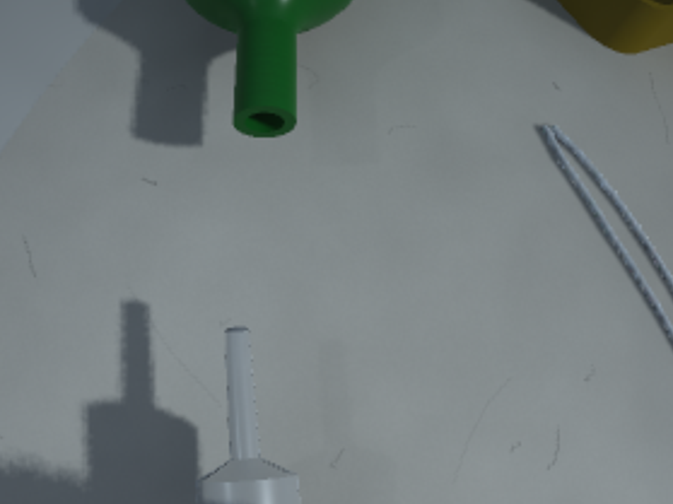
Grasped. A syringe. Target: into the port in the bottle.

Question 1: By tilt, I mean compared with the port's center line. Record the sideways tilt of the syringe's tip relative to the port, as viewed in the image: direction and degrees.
Left, 3.6°
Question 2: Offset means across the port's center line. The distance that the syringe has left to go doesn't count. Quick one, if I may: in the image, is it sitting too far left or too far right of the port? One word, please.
left
